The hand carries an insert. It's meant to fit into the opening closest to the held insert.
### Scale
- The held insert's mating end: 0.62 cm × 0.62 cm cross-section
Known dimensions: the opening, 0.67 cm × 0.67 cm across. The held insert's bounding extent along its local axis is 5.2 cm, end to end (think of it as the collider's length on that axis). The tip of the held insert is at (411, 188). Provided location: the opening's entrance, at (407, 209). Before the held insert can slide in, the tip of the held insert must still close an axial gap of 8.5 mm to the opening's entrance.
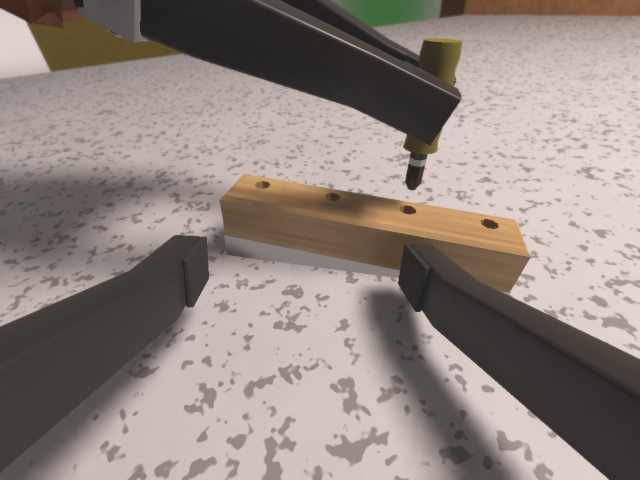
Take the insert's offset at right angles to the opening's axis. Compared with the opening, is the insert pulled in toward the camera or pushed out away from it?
Pushed out

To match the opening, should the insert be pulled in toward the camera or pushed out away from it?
Pulled in

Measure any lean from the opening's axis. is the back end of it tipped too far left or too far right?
left

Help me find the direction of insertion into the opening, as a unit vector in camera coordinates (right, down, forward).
[-0.04, 0.78, 0.62]

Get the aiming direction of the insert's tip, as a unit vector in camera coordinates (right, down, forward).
[-0.02, 0.79, 0.61]

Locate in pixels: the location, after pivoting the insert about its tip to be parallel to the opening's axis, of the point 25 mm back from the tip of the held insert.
(426, 127)

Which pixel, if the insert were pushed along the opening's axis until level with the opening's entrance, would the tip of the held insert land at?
(407, 206)

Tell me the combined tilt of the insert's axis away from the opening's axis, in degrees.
1.8
